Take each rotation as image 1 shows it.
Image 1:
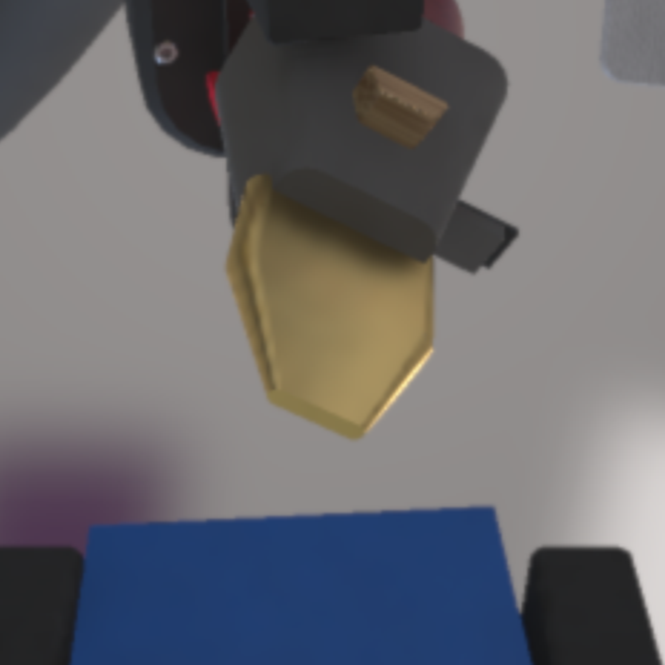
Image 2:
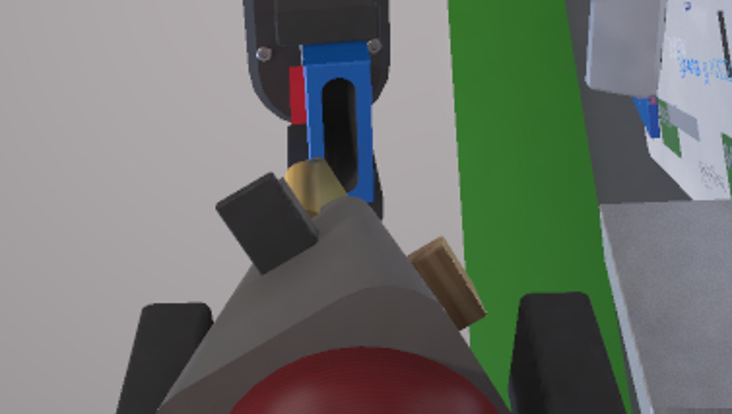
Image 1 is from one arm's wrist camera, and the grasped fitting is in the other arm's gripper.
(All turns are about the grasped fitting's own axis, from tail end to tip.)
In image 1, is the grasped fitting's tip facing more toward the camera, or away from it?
toward

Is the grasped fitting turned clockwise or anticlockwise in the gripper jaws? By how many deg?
28° clockwise

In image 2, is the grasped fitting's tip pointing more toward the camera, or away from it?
away

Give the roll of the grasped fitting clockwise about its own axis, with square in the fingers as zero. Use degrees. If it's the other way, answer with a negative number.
+28
